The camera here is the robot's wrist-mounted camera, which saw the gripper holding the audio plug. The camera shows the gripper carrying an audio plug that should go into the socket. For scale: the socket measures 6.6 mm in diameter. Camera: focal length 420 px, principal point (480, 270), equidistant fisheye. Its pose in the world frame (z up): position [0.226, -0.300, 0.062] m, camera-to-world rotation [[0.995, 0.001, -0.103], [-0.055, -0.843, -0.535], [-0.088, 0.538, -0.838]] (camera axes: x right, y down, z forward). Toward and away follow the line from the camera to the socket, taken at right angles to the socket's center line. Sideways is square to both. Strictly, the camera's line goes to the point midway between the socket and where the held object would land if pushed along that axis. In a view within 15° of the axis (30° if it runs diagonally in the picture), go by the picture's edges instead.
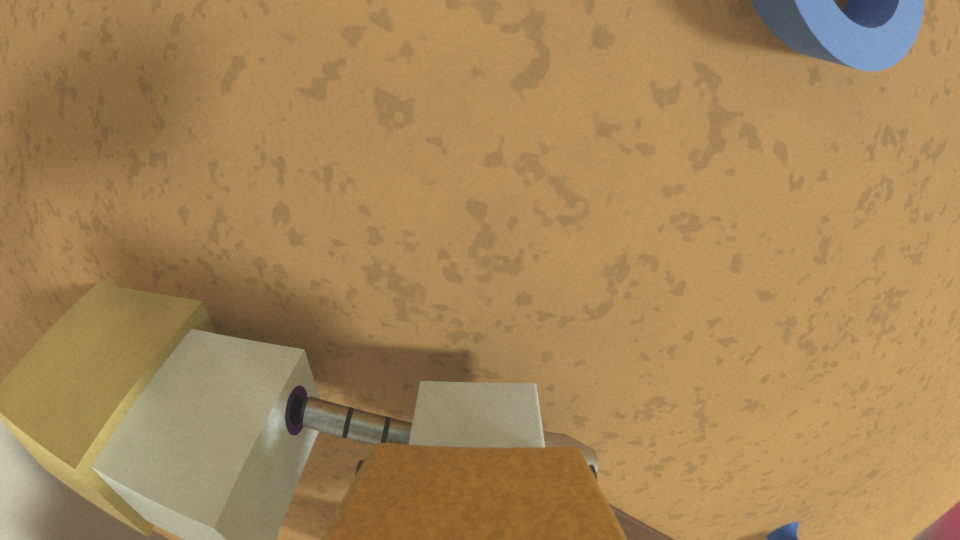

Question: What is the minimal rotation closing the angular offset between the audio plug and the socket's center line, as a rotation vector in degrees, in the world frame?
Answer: [0, -5, 17]
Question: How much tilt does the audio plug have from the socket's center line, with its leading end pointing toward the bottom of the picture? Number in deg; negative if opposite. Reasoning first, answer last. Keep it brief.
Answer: Leading end at (302, 409)
20 mm back along its center line: (399, 435)
If it were straight, that would be at (399, 426)
The difference has a component of 8.8 px toward the bottom of the picture
At about 5.05 px/mm, that's 8.8 / 5.05 = 1.7 mm
Its rear end leans asin(1.7 / 20) = 5° that way, so its leading end points toward the top of the picture
Final answer: -5
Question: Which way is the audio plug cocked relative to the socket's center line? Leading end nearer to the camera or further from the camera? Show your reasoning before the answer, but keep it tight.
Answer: If it were straight, the audio plug would be seen about 65° from end-on
It's seen about 82° from end-on
Its rear end leans 82 - 65 = 17° further from the camera, so its leading end points nearer to the camera
Final answer: nearer
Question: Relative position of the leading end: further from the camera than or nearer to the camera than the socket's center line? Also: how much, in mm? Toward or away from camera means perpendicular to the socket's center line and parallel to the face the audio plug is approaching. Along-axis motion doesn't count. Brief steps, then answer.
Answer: Leading end at (302, 409), socket at (297, 410)
Gap along the axis ≈ 2.1 mm
Pushed straight in, it lands at (293, 408)
Its miss has a component of 4.3 px nearer to the camera
Scale that way ≈ 2.12 px/mm
Offset = 4.3 / 2.12 = 2.0 mm
Final answer: 2.0 mm nearer
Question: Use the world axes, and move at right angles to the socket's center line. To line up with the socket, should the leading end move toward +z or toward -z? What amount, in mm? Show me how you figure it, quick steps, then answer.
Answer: Move toward the bottom of the picture ≈ 0.3 mm, along [-0.05, -0.56, 0.83]
Move further from the camera ≈ 2.0 mm, along [-0.08, -0.82, -0.56]
z: 0.3 × 0.83 + 2.0 × -0.56 = -0.9 mm
Final answer: 0.9 mm -z
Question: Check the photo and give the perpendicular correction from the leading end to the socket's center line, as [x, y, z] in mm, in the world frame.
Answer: [-0.2, -1.9, -0.9]
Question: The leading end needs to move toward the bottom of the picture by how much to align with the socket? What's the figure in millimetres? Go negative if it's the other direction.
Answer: 0.3
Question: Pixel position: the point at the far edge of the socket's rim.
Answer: (303, 411)
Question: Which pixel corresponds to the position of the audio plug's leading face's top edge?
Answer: (305, 399)
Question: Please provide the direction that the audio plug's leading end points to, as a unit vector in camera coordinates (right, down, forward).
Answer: [-0.95, -0.27, -0.18]
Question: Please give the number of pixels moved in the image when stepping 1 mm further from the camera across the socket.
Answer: 2.1
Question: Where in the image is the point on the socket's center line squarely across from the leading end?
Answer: (306, 412)
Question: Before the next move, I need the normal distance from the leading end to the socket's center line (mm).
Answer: 2.0
